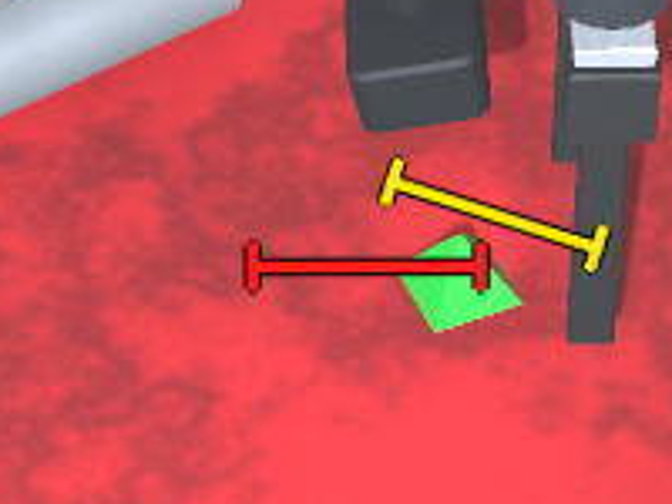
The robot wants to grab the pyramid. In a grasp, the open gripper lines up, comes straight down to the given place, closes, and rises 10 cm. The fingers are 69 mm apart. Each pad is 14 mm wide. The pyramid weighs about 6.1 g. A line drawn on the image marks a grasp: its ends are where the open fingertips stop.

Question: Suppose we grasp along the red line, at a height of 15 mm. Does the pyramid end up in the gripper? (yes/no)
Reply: no
